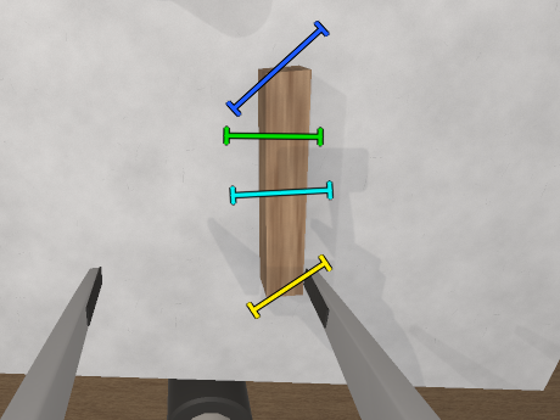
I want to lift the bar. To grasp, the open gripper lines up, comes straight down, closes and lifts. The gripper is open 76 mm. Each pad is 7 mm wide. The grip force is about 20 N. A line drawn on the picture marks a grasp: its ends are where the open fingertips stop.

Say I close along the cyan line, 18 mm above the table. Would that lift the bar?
Yes.
